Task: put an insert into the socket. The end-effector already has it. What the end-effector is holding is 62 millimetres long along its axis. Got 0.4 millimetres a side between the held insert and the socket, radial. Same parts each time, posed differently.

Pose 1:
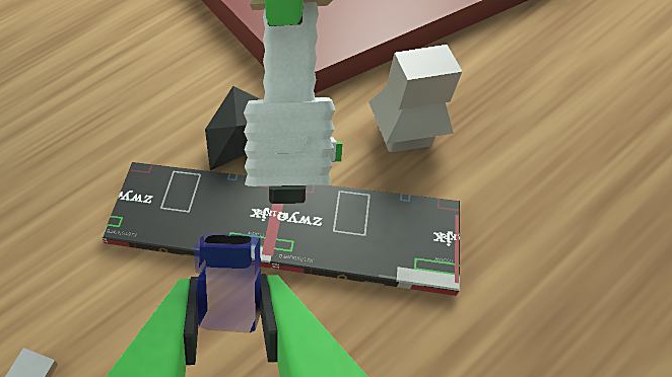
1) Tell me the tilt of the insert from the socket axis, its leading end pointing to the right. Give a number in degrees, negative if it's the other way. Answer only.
0
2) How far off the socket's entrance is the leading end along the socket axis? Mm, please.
1.9 mm

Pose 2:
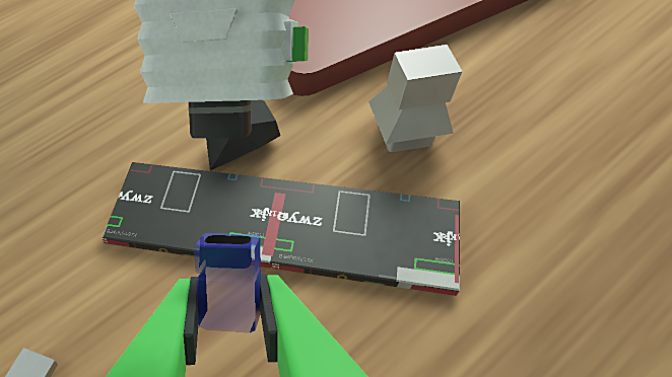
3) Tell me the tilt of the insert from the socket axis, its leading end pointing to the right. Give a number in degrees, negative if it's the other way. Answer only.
0
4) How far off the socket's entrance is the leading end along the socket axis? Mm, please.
27.8 mm

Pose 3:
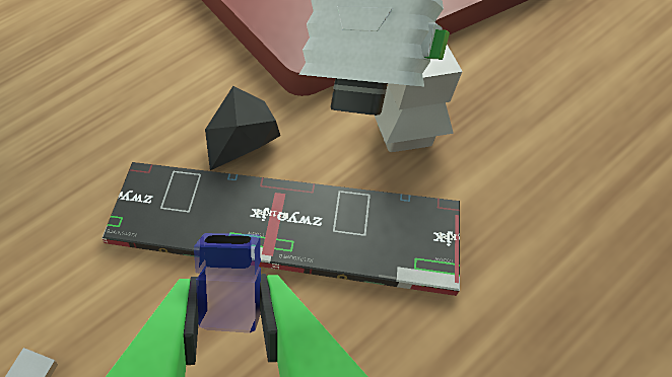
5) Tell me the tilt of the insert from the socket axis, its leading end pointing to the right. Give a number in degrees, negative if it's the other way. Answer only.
-8
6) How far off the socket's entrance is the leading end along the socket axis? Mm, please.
28.5 mm
